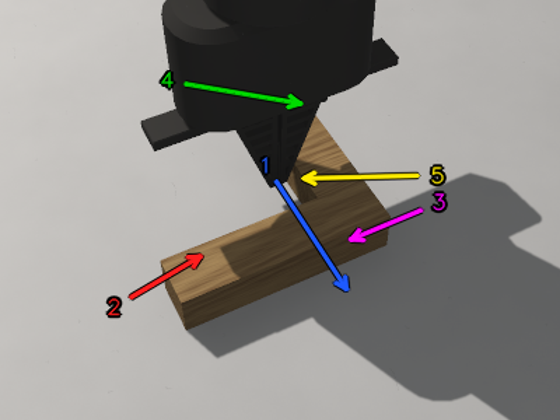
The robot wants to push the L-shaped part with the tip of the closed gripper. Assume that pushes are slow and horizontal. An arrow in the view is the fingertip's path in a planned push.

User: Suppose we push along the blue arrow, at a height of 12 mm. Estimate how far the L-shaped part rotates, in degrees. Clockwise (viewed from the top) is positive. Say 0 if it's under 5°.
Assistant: 0
